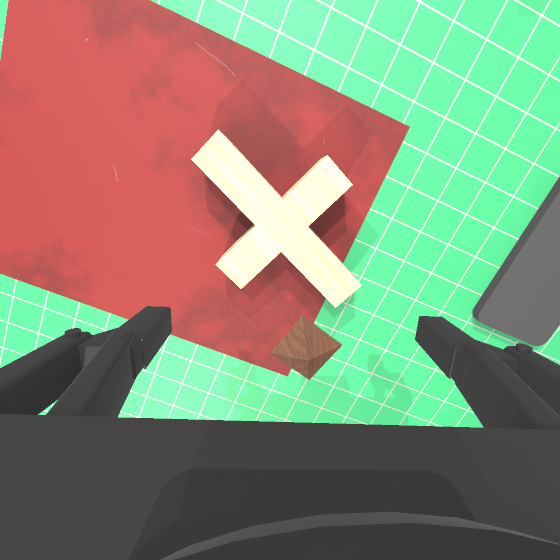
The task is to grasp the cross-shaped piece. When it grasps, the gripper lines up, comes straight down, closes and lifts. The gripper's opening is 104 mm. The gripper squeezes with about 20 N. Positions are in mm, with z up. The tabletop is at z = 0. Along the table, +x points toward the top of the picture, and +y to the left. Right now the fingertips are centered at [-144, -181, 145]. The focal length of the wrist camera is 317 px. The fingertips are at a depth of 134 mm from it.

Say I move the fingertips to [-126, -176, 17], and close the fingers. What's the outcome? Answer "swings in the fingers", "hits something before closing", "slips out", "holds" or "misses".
holds
